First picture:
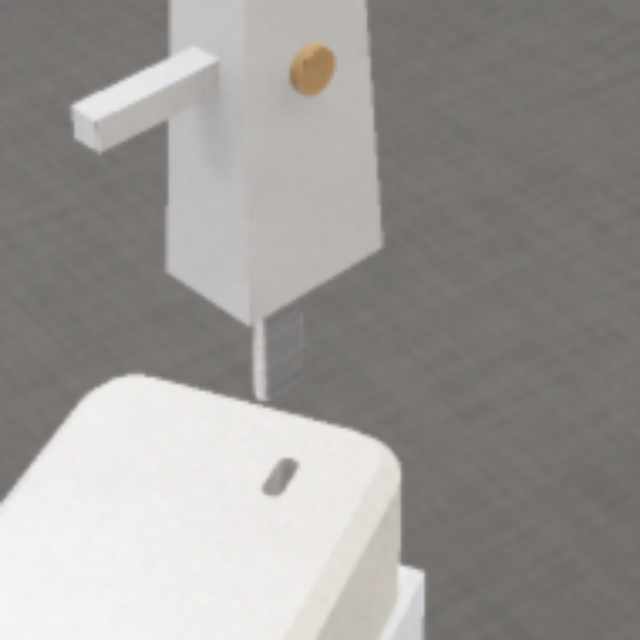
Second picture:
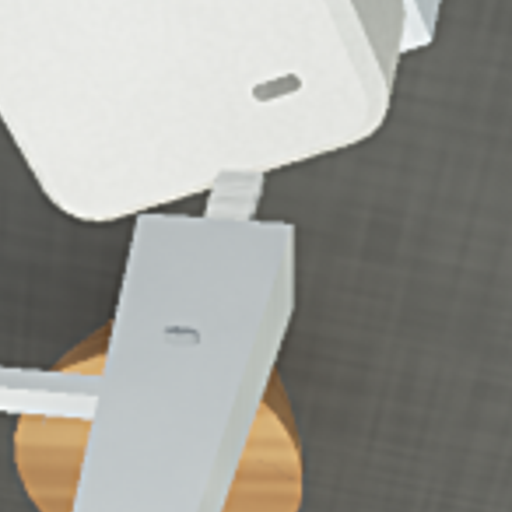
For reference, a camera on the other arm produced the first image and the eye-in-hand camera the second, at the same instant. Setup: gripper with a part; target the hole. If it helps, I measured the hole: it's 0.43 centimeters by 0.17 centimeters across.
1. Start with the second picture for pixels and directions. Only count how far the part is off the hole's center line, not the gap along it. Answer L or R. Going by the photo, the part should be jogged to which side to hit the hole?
R
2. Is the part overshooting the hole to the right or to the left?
left
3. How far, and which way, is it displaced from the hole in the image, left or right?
0.8 mm left
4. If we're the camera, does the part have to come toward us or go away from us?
toward us
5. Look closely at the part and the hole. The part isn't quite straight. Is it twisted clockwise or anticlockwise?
clockwise
